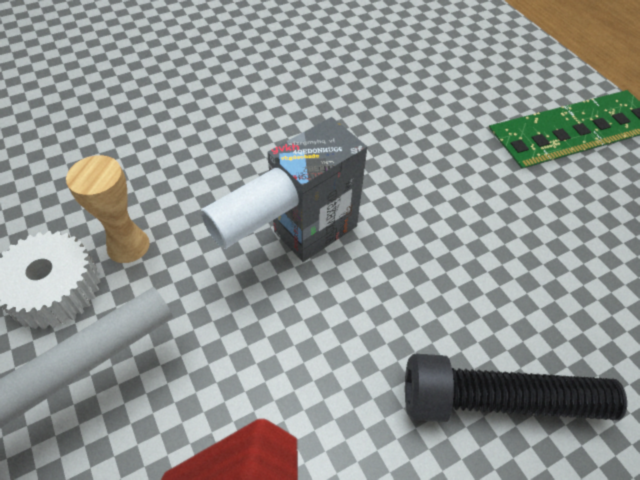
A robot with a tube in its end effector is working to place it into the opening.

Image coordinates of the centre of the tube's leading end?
[163, 302]

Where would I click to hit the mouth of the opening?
[212, 229]

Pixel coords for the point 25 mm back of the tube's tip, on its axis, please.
[101, 340]

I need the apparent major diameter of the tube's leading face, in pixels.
37

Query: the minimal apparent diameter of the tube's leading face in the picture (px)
4

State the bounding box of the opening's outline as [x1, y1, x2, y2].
[202, 213, 223, 245]

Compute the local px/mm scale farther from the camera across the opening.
0.6

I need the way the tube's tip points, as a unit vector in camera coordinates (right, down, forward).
[0.77, -0.50, 0.39]

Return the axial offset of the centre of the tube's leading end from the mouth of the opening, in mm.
30

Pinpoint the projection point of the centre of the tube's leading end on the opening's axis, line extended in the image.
[143, 270]

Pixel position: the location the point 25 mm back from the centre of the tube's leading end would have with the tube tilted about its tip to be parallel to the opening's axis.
[101, 340]

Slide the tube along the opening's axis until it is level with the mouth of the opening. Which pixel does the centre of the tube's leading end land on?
[229, 261]

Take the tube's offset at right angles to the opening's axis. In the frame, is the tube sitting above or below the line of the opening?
Below

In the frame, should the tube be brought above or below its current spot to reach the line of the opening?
Above
